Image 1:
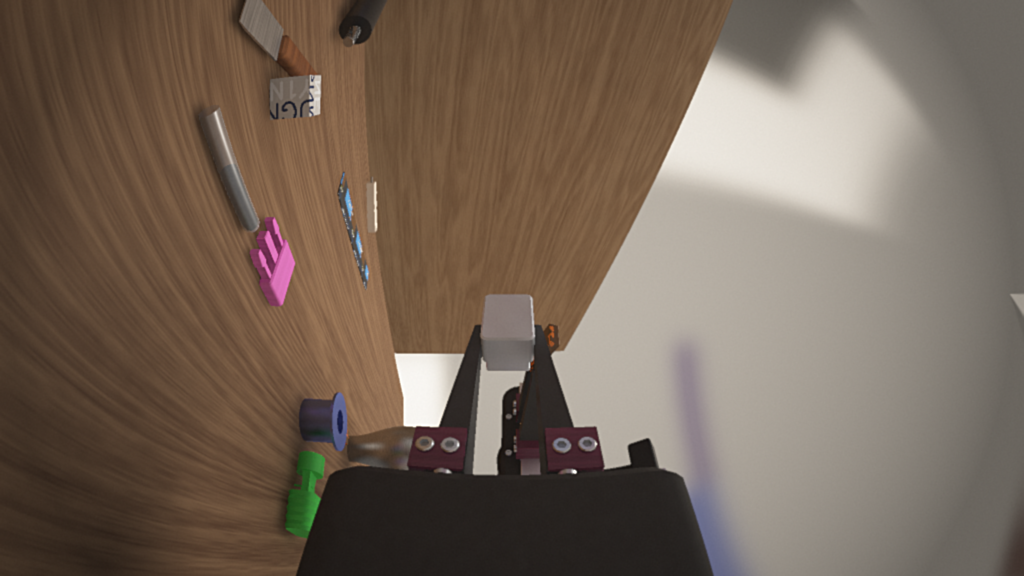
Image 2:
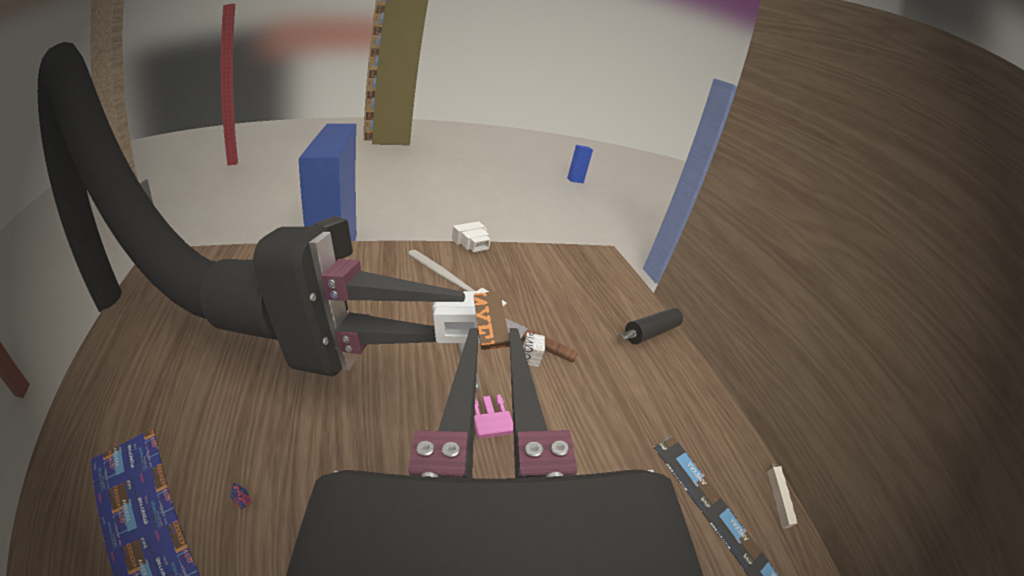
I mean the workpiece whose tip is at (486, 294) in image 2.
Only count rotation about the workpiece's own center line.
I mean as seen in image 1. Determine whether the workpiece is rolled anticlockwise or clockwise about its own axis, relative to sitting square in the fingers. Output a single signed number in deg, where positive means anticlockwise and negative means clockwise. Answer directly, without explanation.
1.7
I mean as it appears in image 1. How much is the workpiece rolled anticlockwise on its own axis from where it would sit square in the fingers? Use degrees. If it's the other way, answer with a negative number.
1.7
